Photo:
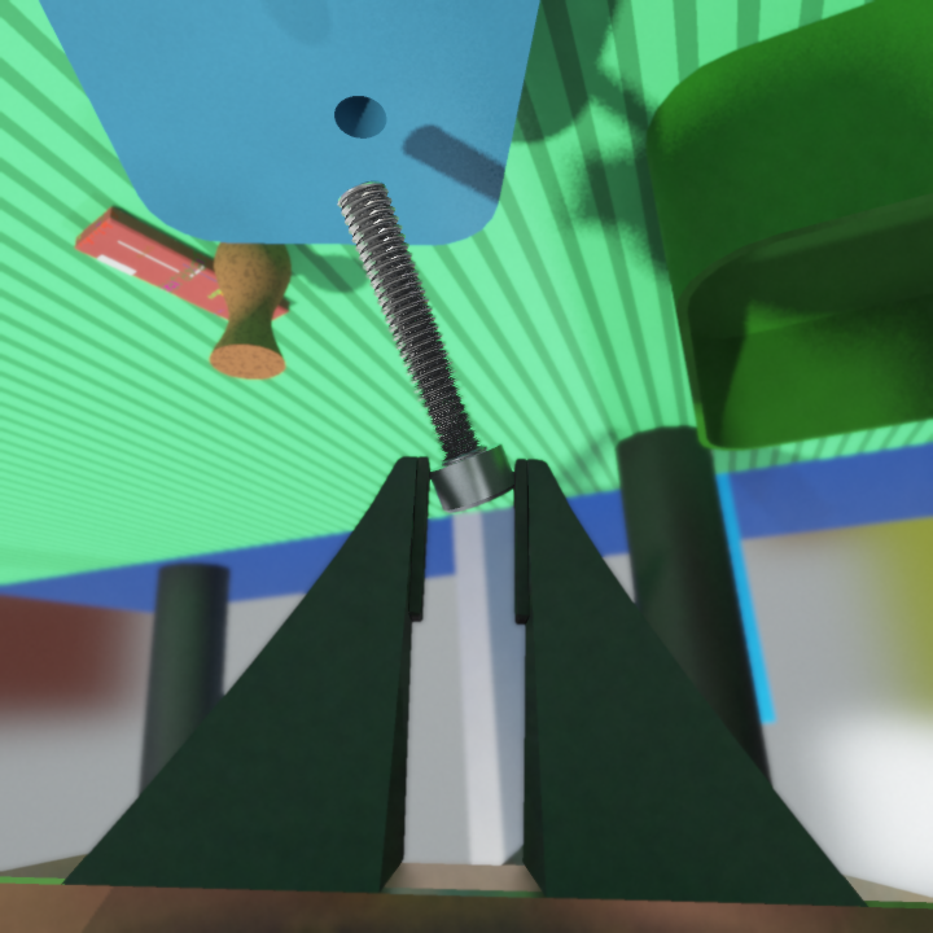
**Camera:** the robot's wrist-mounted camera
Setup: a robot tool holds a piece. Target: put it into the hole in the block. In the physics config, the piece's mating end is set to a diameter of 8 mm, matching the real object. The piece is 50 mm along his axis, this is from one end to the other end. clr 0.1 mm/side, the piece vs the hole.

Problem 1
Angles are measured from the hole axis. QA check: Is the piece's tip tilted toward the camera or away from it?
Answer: The tip is tilted 21° toward the camera.

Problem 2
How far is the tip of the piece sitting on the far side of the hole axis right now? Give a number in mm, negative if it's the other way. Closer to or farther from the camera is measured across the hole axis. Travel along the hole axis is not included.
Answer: 0

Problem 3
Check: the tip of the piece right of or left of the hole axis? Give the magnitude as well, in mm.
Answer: 0 mm

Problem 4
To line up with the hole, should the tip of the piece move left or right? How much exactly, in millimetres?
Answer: 0 mm

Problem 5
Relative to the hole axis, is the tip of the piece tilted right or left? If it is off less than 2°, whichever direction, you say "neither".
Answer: Left

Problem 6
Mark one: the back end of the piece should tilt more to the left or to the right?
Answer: left
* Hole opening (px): (360,117)
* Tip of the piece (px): (361,192)
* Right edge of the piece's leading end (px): (384,184)
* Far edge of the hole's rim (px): (360,138)
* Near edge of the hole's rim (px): (360,95)
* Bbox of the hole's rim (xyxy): [334, 95, 386, 138]
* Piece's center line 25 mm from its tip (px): (422,349)
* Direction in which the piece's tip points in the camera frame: [-0.36, -0.93, -0.07]
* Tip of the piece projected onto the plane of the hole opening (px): (360,118)
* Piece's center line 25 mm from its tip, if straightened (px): (362,338)
